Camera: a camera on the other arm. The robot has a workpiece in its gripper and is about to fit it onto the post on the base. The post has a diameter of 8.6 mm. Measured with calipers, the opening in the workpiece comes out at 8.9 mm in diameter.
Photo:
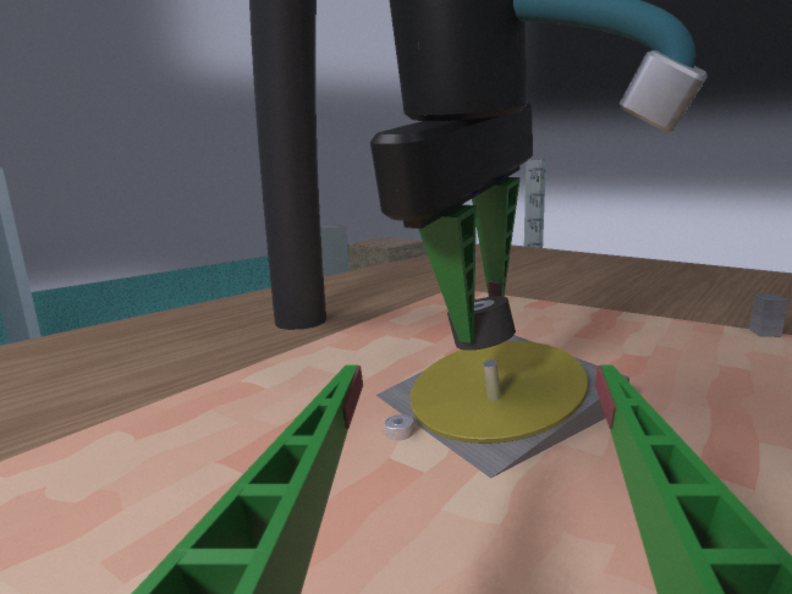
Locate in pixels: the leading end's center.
(485, 338)
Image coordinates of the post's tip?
(489, 363)
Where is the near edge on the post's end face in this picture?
(490, 366)
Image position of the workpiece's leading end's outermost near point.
(486, 348)
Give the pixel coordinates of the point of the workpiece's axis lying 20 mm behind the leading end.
(478, 308)
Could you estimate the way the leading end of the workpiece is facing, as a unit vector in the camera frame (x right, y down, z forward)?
[0.24, 0.95, 0.20]
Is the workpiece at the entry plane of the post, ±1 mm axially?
No
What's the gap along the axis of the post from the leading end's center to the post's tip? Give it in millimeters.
13.5 mm
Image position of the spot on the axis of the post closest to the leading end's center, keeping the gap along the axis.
(487, 343)
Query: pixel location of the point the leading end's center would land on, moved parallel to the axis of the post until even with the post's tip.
(488, 357)
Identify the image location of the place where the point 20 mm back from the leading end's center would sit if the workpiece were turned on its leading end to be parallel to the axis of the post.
(481, 309)
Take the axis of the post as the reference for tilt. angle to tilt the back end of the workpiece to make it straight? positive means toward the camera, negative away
+9.1°
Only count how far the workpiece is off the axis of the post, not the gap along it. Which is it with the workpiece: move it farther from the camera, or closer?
Move it closer to the camera, 7.2 mm.
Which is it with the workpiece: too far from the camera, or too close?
Too far from the camera, 7.2 mm.
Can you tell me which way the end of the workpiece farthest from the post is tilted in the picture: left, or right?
Left
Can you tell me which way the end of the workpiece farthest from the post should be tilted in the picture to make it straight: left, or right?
Right
